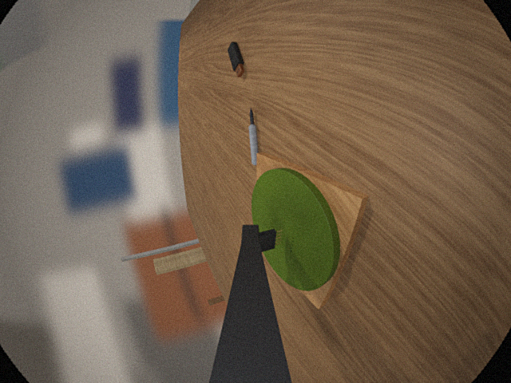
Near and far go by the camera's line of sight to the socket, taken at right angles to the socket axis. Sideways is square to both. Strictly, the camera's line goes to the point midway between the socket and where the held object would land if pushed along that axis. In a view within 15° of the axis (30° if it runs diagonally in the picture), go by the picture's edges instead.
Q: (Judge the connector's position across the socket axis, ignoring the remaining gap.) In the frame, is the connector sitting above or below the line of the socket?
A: Above
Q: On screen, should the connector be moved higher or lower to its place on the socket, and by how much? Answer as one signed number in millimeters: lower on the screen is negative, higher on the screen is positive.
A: -10 mm
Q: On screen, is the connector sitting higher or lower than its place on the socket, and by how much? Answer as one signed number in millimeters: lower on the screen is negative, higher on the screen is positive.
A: +10 mm
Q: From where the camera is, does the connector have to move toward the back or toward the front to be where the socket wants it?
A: front
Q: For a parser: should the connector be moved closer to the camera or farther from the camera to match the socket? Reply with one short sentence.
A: It should be moved closer to the camera.
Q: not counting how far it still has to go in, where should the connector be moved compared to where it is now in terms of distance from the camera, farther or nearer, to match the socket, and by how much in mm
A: nearer, 5 mm
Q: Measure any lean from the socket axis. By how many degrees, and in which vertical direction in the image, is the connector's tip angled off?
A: 7° down
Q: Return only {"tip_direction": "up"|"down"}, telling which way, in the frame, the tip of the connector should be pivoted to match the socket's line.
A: {"tip_direction": "up"}
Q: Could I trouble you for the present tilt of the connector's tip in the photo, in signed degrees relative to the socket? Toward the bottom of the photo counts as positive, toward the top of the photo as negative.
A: +7°
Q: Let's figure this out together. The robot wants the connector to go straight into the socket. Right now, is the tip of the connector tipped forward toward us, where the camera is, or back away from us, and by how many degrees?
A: Forward toward us, 6 degrees.
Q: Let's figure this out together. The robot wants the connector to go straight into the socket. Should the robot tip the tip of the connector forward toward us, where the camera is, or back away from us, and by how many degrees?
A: Back away from us, 6 degrees.
